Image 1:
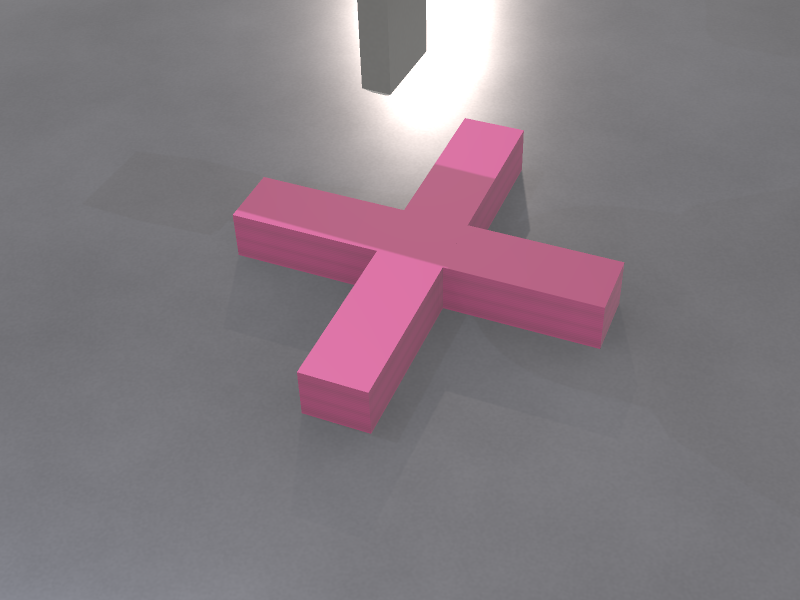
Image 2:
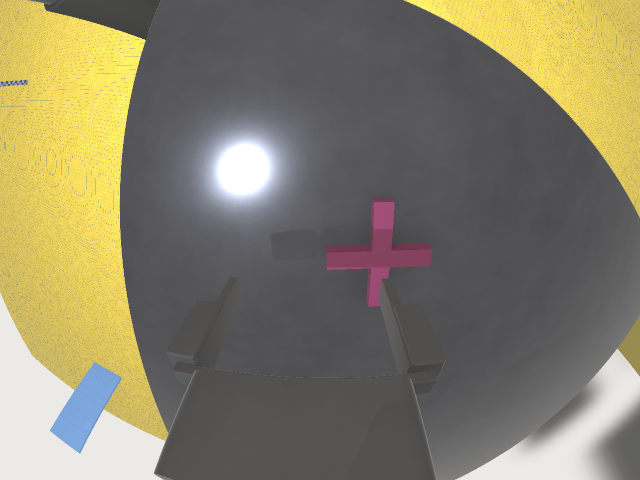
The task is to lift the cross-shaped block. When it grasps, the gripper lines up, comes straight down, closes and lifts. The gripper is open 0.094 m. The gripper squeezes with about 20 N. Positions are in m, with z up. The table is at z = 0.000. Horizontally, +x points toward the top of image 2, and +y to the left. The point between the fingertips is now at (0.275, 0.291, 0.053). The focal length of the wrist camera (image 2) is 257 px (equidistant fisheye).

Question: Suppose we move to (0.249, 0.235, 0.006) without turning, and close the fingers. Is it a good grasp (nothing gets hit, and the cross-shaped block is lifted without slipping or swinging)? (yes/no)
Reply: yes

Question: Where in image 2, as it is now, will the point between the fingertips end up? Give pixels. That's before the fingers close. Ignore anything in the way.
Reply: (376, 282)
